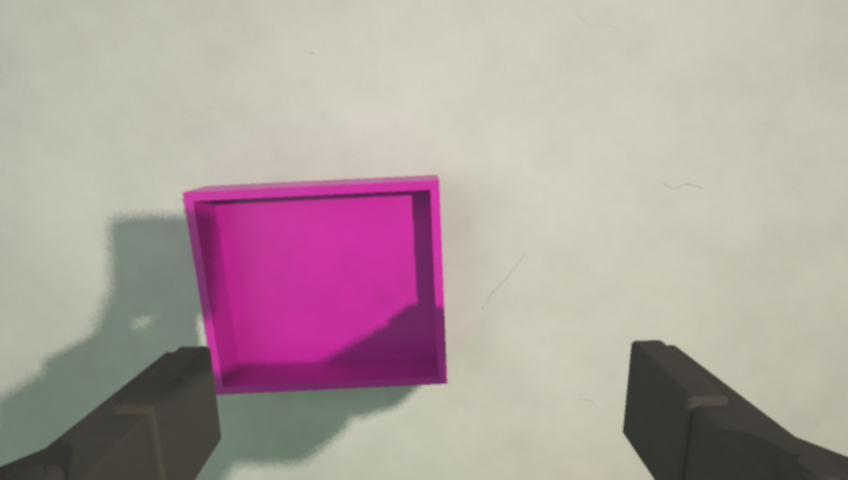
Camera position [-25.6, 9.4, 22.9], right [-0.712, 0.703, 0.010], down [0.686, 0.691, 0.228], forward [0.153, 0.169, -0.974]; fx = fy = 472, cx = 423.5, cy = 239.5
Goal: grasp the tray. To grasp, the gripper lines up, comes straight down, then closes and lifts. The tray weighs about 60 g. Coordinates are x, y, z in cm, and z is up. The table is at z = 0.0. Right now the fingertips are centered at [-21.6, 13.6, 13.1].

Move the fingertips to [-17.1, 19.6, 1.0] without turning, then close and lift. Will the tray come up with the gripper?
No.

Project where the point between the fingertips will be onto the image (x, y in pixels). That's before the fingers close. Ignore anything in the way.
[440, 392]

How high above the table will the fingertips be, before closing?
1.0 cm
